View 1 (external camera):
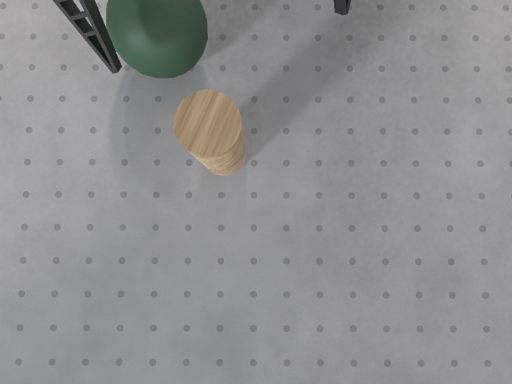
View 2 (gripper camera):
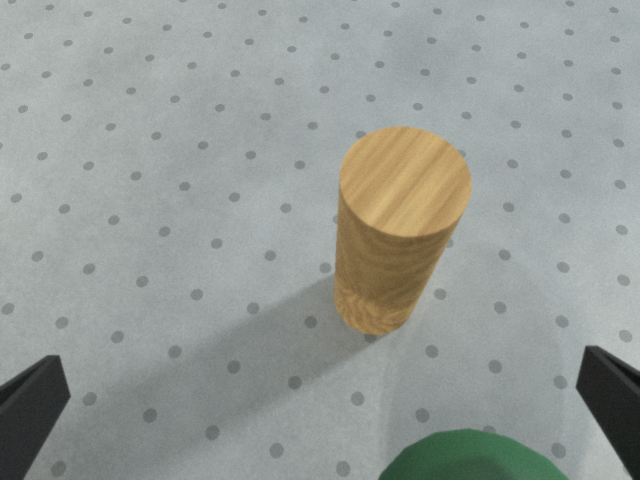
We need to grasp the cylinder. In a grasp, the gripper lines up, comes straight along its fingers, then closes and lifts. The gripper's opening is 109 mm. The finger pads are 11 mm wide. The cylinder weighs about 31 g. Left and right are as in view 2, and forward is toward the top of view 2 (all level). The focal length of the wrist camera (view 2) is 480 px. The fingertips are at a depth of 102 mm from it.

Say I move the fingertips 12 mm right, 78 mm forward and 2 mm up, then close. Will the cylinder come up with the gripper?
No
